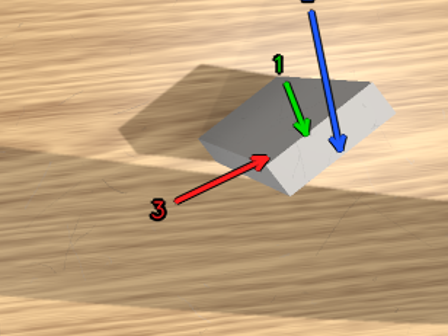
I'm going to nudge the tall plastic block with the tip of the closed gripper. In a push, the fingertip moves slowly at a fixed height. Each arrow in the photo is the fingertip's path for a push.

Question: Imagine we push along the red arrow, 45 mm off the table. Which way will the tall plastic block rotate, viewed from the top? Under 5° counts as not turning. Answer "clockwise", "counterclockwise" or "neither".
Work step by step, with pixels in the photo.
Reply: The push goes from (176, 201) to (265, 158).
In the photo, it goes mostly right.
The center of mass is at (283, 127). Projected to the push's height, it's at (289, 129).
The push's line passes below the center of mass.
Pushing right, below the center of mass, turns it counterclockwise.
Answer: counterclockwise
